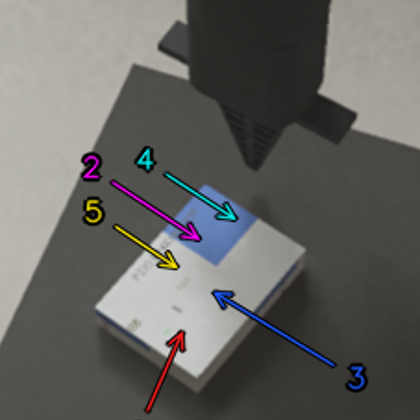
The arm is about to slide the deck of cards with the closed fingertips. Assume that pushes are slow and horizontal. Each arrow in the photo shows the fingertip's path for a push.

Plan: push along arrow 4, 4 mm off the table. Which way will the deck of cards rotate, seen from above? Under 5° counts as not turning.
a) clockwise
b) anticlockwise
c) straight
a
